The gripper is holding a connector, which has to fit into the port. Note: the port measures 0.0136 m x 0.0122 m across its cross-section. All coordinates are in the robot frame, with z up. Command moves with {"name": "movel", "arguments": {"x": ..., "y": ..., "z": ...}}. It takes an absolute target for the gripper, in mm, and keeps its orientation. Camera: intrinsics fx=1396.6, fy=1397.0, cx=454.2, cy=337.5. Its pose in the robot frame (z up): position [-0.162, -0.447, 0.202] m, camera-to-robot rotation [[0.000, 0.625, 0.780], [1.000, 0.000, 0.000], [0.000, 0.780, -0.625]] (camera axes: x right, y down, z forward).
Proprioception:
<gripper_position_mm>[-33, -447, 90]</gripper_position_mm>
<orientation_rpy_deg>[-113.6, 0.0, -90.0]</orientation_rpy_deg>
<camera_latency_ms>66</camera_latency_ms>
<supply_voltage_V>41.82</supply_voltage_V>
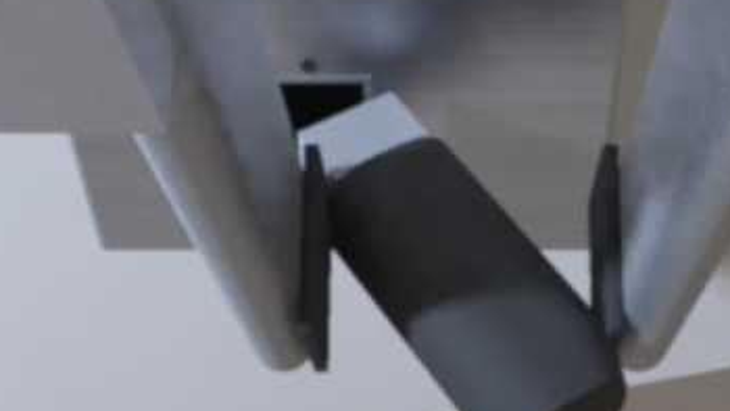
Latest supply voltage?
41.82 V
